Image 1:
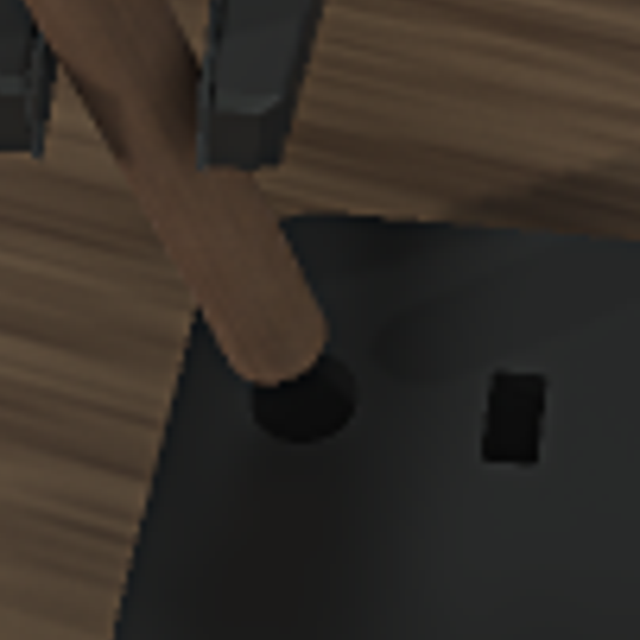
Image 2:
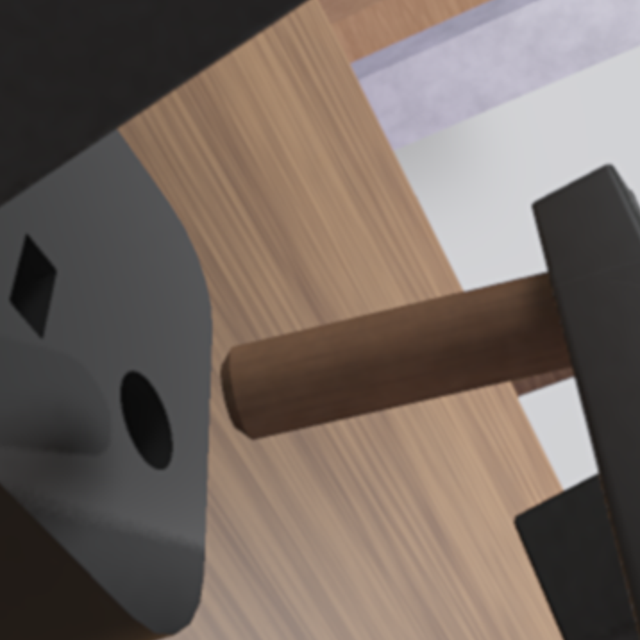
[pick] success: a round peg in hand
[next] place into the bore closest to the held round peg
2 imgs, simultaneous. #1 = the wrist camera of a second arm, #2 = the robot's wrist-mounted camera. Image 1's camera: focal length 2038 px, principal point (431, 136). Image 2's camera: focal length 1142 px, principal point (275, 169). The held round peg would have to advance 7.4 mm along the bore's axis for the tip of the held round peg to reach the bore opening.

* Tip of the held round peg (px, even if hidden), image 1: (281, 347)
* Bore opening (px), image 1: (303, 395)
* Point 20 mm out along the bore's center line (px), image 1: (280, 250)
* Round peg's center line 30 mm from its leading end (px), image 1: (152, 103)
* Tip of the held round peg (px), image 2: (230, 396)
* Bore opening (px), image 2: (147, 419)
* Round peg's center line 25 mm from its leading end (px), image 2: (523, 327)
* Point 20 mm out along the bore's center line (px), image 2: (361, 337)
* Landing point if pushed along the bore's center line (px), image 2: (154, 425)
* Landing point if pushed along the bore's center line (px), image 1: (289, 397)
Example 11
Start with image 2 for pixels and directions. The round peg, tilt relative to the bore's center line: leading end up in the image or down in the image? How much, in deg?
Up, 8 deg
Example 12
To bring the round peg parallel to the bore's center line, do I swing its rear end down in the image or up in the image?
Up
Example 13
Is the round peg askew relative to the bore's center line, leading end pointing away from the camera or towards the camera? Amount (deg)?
Towards, 8 deg
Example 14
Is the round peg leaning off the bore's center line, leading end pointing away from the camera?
No
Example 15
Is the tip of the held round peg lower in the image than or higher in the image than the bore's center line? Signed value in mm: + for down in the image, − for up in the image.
0.6
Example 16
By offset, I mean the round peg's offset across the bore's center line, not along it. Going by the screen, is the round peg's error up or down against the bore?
The error is down on the screen.
